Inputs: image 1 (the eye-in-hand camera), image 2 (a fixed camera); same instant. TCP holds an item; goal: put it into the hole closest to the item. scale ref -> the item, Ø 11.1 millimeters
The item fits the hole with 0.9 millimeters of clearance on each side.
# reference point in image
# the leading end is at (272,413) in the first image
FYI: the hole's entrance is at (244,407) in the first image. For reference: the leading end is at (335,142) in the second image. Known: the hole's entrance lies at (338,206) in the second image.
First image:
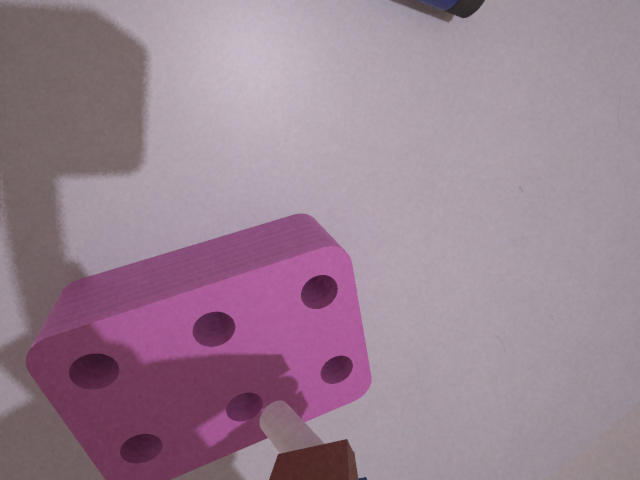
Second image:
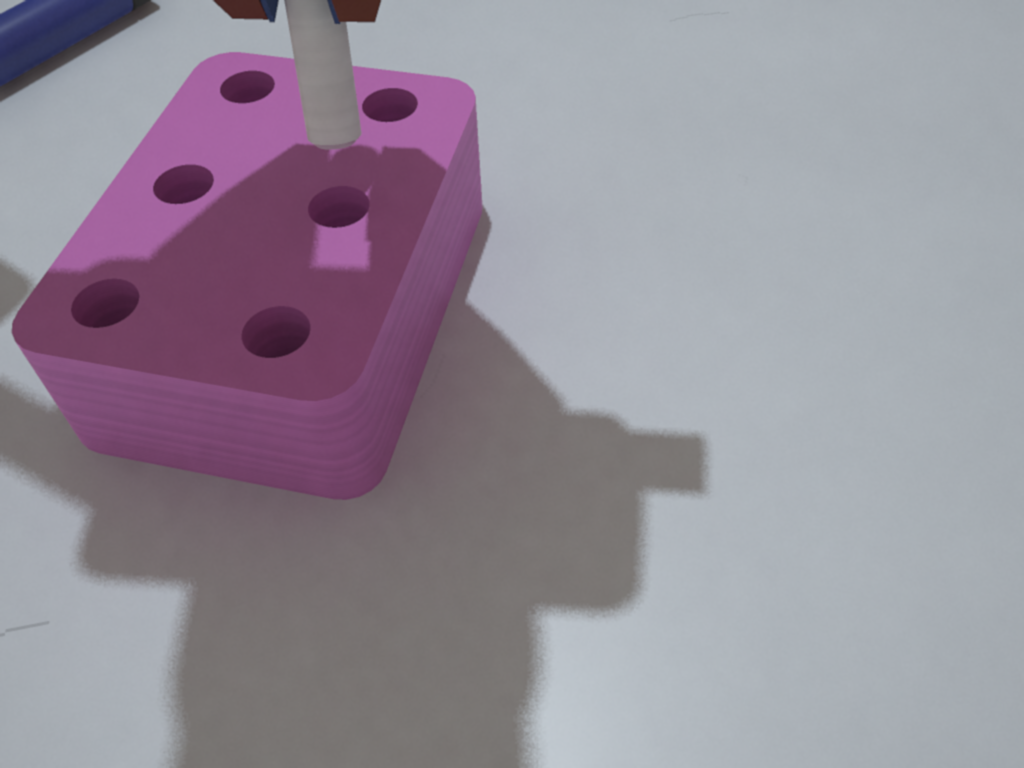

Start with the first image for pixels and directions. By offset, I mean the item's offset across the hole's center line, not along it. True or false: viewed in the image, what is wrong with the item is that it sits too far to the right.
True
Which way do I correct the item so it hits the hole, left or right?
left
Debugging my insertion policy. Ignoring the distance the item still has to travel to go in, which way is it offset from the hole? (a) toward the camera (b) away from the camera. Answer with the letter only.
a
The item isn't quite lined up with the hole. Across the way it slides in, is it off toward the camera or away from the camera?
toward
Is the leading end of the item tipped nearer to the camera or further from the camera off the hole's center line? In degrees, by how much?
Further, 7°
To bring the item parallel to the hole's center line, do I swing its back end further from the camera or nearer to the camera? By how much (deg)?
Further, 7°
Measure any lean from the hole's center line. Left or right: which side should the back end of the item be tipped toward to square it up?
Left
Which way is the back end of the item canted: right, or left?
It's canted right.
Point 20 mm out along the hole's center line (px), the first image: (254,456)
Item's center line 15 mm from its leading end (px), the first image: (295,441)
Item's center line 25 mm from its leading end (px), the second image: (316,16)
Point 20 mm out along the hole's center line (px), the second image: (321,127)
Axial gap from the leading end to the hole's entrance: 9.4 mm
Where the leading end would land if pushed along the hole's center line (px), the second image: (343,178)
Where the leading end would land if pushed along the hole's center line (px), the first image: (266,393)
